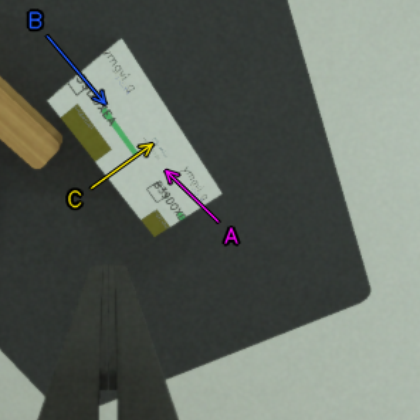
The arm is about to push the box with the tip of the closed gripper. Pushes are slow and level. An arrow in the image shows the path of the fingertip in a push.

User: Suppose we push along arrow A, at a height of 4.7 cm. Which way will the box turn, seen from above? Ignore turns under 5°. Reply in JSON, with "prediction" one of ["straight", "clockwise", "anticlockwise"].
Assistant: {"prediction": "straight"}
